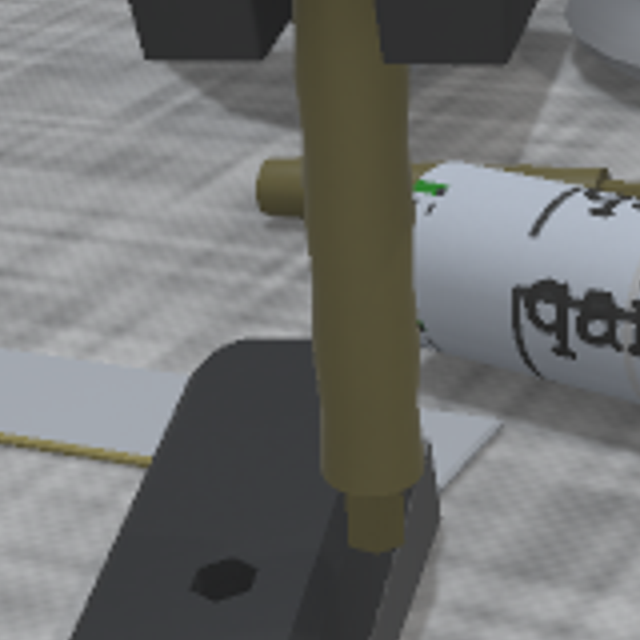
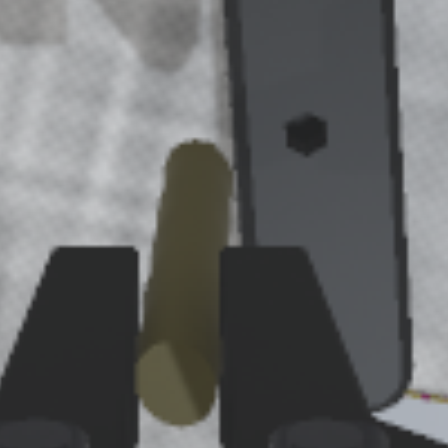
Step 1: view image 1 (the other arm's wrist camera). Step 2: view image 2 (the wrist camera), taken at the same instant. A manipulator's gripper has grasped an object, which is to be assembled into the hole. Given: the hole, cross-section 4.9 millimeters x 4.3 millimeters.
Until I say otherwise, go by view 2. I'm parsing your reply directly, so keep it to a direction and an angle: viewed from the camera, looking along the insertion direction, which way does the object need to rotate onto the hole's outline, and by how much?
clockwise 13°
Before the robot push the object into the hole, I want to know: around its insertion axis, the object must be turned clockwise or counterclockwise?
Clockwise
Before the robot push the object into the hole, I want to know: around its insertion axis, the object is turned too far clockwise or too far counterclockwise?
Too far counterclockwise
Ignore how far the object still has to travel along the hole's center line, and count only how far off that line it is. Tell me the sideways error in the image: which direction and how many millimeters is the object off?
Left, 11.0 mm
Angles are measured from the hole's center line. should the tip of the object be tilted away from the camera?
yes
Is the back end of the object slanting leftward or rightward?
It slants leftward.
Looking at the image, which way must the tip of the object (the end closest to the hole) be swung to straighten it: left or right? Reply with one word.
left
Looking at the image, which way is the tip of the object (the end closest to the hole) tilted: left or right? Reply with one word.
right
